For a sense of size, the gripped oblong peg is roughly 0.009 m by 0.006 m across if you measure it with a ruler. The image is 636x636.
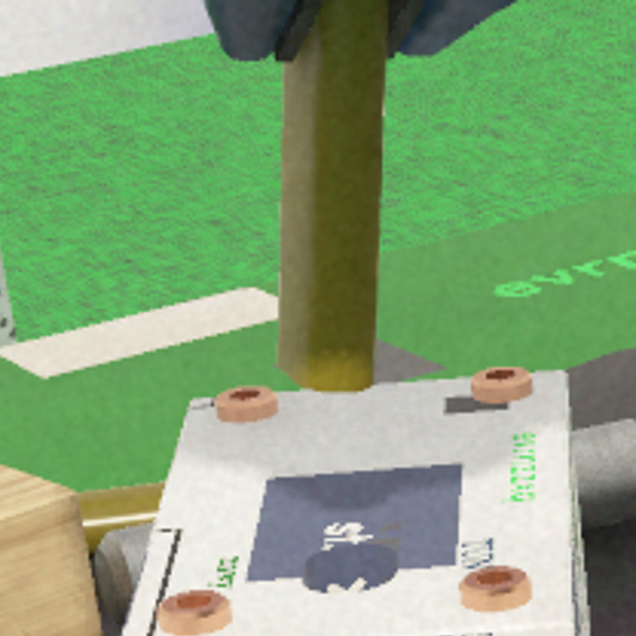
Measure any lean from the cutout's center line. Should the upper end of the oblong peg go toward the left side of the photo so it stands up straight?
Yes

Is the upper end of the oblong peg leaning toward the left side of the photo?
No

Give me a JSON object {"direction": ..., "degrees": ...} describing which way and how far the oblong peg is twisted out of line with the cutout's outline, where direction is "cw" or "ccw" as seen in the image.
{"direction": "ccw", "degrees": 24}

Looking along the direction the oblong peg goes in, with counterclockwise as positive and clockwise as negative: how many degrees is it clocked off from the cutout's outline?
24°
